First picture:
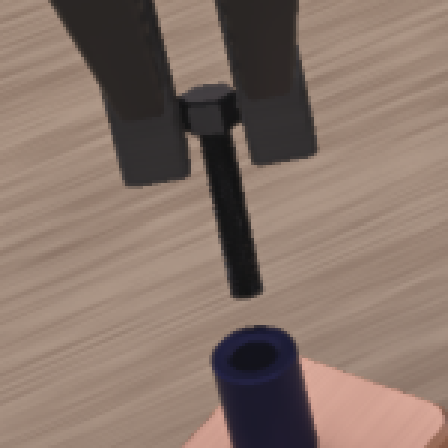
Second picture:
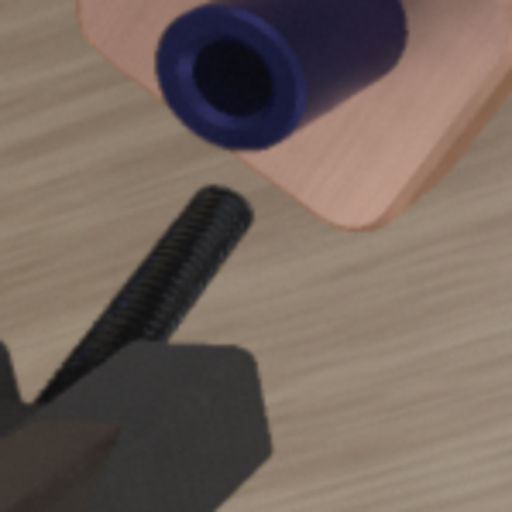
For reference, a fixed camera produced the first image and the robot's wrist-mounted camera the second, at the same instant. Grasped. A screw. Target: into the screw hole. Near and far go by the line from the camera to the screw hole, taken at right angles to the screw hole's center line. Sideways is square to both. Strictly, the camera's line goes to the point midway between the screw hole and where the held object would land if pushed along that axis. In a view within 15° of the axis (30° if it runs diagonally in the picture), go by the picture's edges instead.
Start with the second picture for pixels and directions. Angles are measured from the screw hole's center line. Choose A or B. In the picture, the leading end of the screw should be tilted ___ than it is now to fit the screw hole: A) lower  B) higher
A
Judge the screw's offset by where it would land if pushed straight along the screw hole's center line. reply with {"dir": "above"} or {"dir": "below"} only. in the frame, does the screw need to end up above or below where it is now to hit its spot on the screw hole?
{"dir": "above"}
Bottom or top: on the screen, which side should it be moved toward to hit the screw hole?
top
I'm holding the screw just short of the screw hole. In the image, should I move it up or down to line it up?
up
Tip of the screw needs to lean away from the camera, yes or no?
Yes
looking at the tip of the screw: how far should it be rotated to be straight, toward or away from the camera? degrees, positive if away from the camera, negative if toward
+10°
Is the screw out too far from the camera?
Yes
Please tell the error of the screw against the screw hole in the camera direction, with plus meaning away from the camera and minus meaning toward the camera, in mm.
+4 mm
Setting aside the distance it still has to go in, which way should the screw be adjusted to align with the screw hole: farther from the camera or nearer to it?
Nearer
